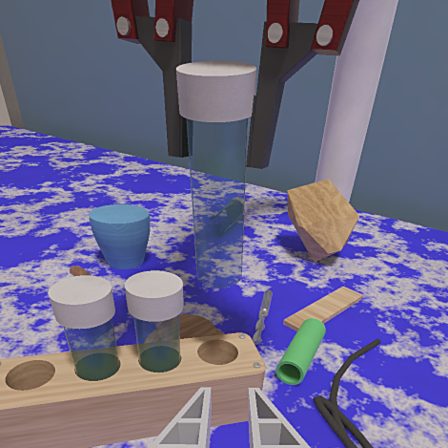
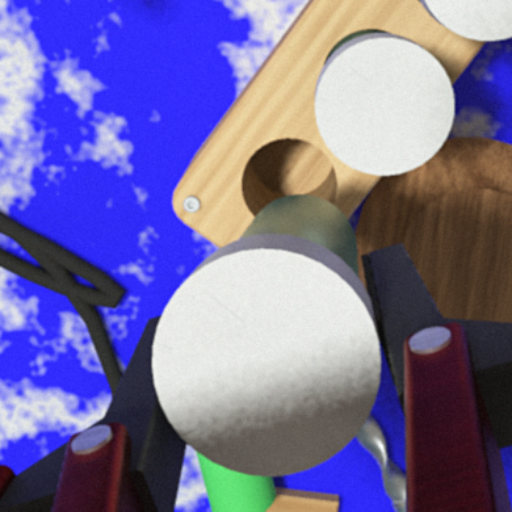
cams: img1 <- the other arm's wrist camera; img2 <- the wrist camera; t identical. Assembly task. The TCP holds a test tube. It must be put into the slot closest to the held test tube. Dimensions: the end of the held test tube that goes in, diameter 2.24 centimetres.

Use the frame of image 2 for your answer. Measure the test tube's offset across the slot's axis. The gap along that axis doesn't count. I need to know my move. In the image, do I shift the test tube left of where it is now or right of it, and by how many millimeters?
Left of it, 3.3 mm

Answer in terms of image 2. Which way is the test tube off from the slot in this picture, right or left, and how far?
Right, 3.3 mm

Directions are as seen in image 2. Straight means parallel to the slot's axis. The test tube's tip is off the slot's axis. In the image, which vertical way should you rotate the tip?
Up

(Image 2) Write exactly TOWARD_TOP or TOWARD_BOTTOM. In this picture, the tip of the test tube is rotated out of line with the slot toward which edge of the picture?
TOWARD_BOTTOM

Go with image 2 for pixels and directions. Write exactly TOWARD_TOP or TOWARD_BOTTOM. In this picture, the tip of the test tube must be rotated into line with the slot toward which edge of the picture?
TOWARD_TOP

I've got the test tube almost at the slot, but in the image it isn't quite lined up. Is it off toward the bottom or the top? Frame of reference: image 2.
bottom

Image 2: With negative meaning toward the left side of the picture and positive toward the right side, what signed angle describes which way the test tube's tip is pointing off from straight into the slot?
+2.4°
